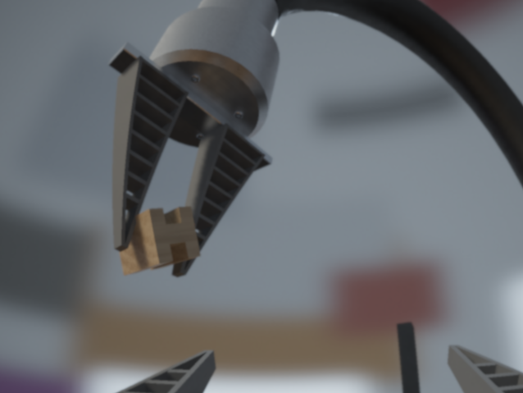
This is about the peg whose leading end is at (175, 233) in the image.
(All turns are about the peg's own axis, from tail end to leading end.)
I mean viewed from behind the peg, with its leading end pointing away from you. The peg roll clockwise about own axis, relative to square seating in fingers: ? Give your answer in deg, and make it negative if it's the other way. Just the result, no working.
30.1

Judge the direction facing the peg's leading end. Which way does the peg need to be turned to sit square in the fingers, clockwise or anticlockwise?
Clockwise

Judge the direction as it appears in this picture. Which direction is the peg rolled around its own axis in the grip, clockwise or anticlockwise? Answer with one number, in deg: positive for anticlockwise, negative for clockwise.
30.1

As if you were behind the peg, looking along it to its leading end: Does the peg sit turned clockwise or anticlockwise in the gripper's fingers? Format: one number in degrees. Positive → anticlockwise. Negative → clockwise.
-30.1

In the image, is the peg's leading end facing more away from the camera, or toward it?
Toward
